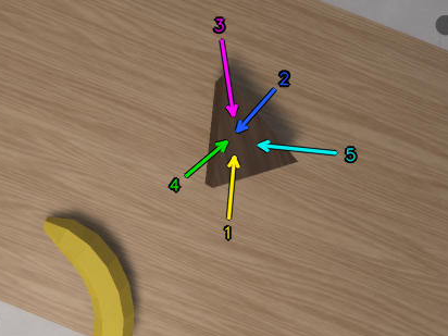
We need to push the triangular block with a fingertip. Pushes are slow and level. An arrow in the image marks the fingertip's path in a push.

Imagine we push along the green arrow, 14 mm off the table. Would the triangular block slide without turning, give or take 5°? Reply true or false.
true
